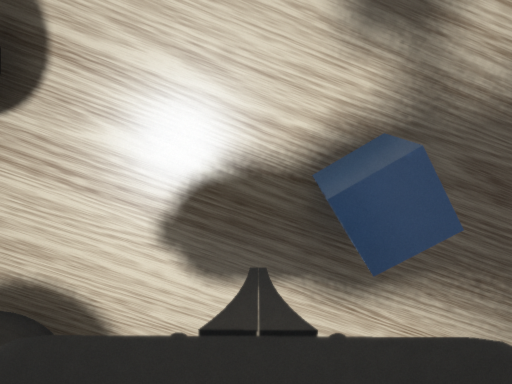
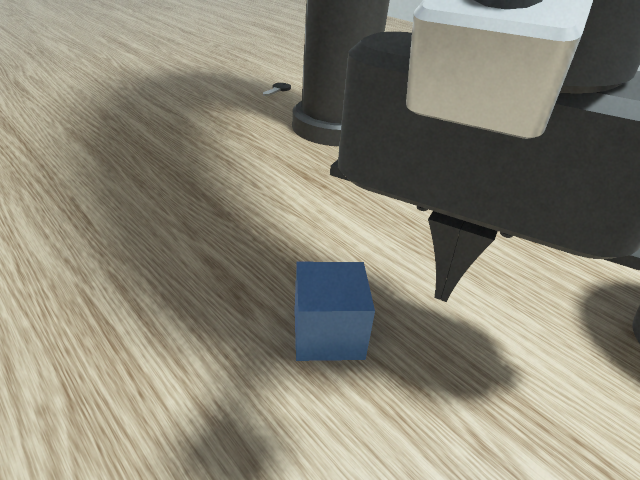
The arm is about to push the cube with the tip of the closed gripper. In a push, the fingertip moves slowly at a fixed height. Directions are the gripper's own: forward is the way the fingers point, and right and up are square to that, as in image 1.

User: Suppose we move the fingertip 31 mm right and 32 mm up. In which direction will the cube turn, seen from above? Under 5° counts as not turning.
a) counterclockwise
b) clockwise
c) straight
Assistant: b

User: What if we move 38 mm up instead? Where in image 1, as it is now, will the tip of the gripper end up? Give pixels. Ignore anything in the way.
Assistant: (258, 186)

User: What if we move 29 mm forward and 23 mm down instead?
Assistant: (258, 289)
